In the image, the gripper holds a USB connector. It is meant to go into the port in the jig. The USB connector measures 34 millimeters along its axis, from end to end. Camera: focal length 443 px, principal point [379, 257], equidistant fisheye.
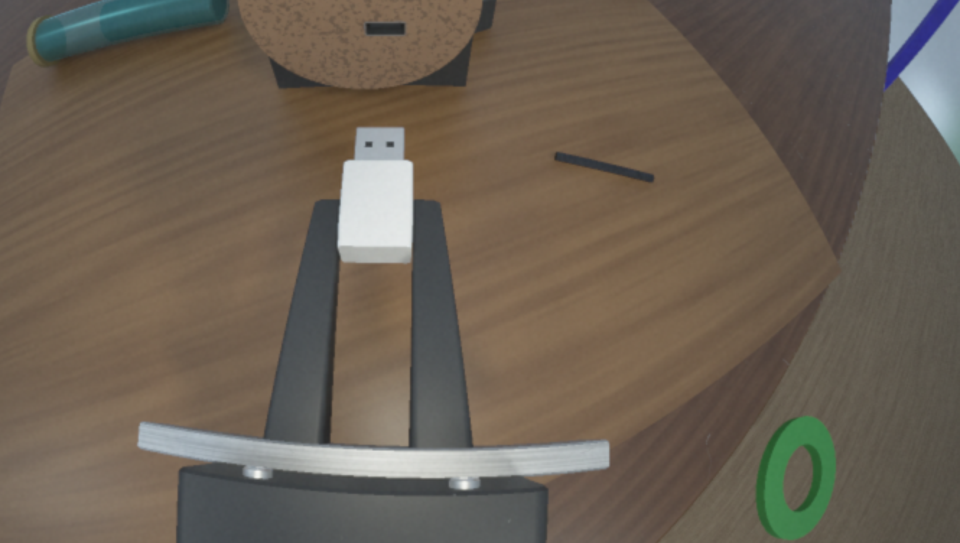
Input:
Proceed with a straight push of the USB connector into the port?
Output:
Yes. It's lined up and straight, so push it straight in.
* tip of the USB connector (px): [380, 132]
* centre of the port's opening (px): [385, 28]
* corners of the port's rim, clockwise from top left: [365, 23], [404, 22], [404, 34], [366, 34]
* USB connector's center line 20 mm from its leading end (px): [377, 198]
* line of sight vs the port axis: 38 deg
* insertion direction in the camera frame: [0.03, -0.92, 0.38]
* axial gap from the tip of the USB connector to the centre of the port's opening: 44 mm
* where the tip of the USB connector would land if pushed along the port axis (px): [385, 28]
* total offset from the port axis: 0 mm
